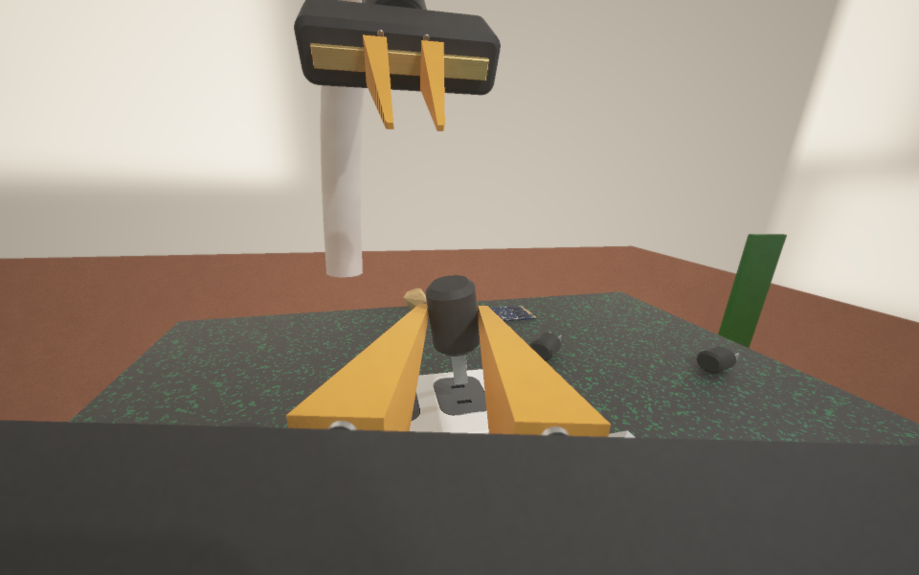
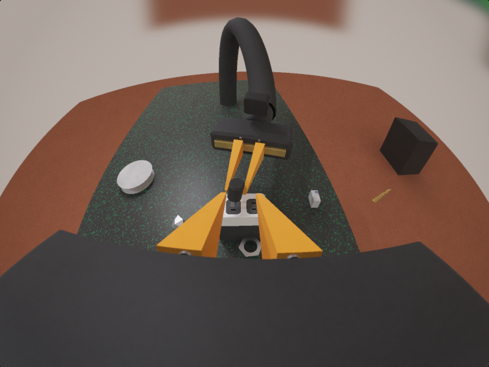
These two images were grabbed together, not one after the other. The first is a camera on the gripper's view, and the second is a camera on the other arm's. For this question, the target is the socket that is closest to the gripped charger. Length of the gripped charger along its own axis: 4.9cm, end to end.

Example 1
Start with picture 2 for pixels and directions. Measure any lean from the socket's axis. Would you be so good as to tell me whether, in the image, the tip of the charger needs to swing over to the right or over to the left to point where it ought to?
It needs to swing 9° over to the right.

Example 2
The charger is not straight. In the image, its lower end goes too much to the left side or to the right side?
left

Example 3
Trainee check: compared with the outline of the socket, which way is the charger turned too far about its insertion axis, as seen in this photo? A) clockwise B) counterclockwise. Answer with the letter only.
A

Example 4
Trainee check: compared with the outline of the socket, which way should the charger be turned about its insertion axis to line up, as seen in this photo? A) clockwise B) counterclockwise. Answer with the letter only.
B

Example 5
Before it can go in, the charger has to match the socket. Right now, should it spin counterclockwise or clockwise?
counterclockwise
